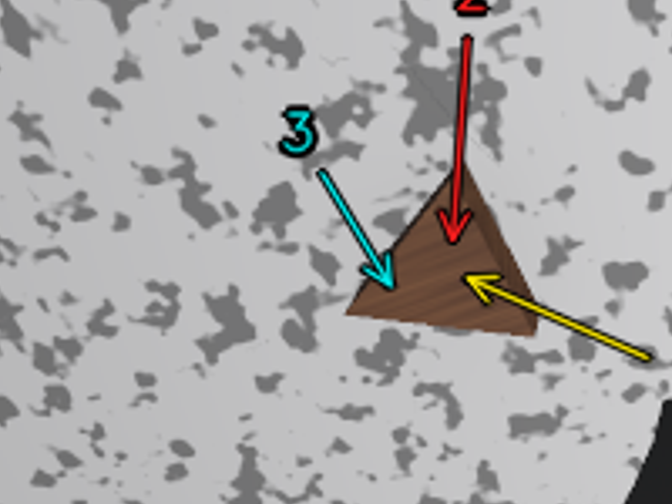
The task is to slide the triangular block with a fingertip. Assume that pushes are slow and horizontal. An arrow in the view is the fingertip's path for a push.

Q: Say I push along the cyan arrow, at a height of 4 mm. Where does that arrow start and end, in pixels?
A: From (321, 172) to (389, 284)

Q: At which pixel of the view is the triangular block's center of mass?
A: (449, 266)

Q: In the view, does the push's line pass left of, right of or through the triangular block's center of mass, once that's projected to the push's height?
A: Left of it

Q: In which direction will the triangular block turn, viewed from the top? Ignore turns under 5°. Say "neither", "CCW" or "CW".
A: CCW
